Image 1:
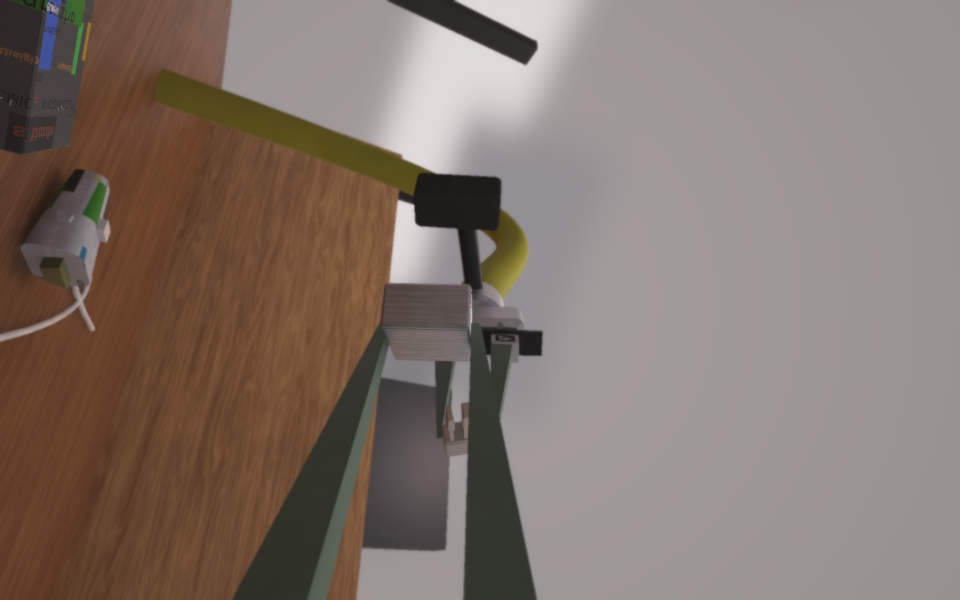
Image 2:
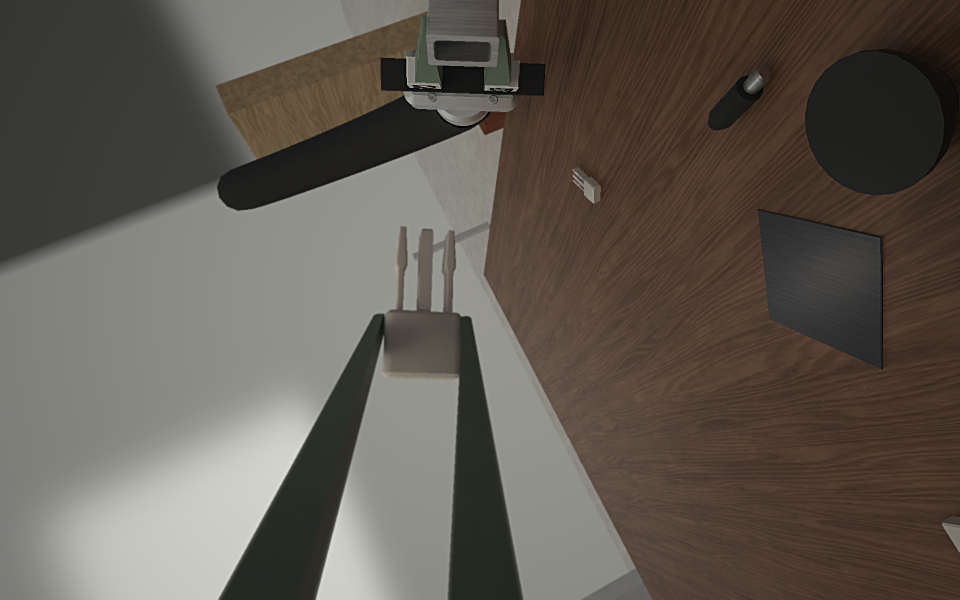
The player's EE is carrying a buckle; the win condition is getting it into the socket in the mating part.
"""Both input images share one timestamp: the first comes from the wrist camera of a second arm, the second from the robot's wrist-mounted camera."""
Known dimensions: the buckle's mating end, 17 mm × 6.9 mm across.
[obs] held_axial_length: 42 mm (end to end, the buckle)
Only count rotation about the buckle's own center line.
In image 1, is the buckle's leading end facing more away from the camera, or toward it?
toward
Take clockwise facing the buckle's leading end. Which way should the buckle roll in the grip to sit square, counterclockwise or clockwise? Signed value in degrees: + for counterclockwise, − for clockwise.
-11
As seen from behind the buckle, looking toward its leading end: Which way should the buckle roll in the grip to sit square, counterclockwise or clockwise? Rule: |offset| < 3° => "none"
counterclockwise
